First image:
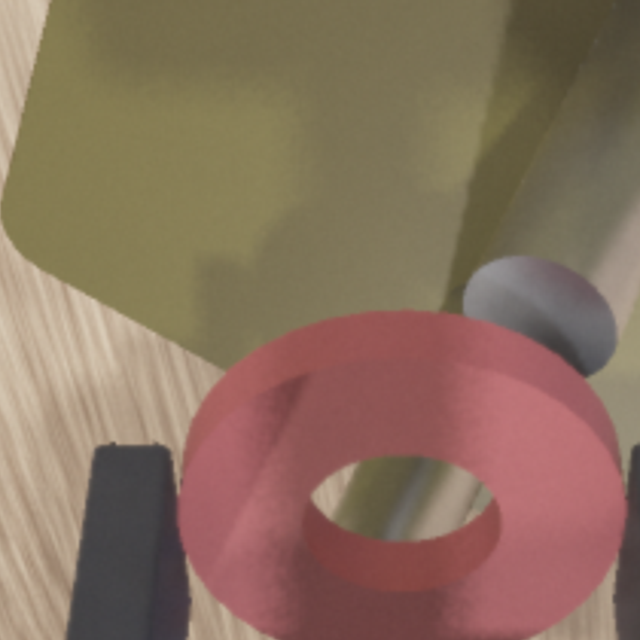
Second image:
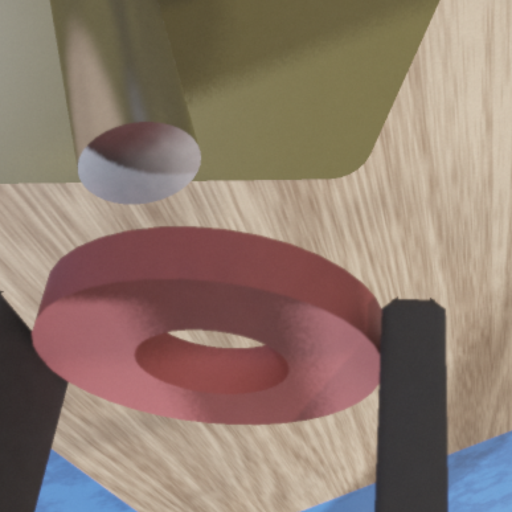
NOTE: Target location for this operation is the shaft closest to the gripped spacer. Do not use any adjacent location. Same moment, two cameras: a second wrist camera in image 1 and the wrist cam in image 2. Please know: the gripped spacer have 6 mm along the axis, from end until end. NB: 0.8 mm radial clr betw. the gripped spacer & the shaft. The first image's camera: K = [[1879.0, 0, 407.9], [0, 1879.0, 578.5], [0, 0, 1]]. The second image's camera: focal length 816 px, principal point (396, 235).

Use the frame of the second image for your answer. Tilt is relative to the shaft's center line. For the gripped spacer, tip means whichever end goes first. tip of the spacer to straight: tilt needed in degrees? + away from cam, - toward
+4°
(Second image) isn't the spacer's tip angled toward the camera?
yes
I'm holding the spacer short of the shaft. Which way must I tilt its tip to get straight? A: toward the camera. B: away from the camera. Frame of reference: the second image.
B
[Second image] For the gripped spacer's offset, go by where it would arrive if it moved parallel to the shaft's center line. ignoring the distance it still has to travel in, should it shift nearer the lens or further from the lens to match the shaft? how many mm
nearer the lens, 1 mm
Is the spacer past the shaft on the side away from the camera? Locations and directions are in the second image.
Yes
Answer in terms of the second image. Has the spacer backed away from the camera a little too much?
Yes
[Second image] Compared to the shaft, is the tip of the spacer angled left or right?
Right.
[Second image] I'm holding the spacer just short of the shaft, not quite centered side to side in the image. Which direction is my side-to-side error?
Rightward.
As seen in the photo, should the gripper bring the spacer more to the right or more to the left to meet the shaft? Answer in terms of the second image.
It should bring it more to the left.
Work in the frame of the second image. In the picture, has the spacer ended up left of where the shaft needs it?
No
